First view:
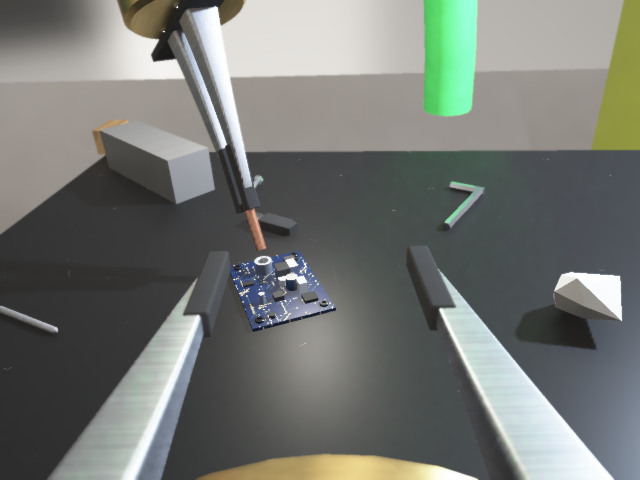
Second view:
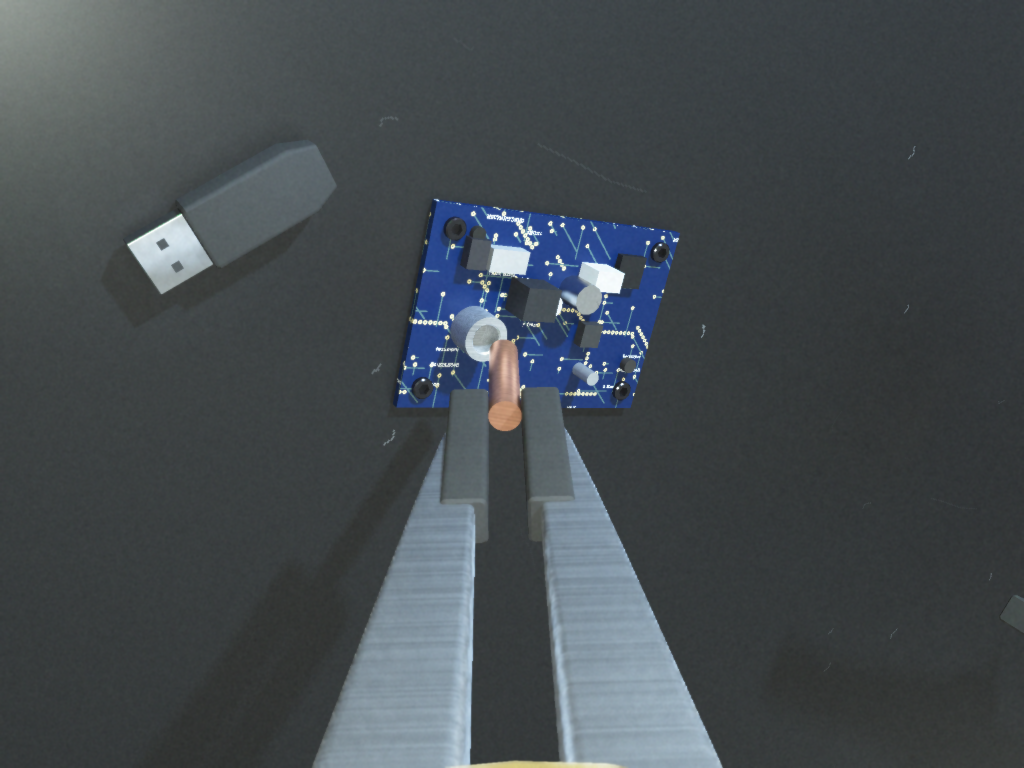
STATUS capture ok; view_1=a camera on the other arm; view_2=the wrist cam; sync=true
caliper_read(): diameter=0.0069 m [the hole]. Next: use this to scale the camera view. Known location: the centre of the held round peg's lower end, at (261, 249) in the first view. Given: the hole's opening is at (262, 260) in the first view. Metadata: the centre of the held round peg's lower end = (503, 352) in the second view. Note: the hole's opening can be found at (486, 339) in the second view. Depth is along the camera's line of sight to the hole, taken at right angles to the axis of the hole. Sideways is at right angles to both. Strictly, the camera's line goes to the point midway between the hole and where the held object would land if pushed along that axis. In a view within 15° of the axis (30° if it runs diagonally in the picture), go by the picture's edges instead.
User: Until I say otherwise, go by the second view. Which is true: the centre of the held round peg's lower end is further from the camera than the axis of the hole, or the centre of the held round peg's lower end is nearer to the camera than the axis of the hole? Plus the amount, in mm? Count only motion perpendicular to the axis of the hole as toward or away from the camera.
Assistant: 0.0 mm

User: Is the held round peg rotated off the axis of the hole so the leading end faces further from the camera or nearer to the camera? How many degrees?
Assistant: 22° further
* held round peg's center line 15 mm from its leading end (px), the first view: (254, 227)
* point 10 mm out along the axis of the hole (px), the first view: (261, 247)
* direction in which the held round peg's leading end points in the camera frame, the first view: [0.28, 0.95, 0.09]
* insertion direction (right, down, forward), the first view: [0.05, 0.86, 0.50]
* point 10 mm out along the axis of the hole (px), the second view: (507, 355)
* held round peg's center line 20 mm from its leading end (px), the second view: (504, 390)
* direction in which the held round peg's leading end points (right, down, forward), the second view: [-0.02, -0.42, 0.91]
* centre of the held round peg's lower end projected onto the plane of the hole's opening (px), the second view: (486, 339)
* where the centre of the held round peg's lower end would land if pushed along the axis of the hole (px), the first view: (262, 260)
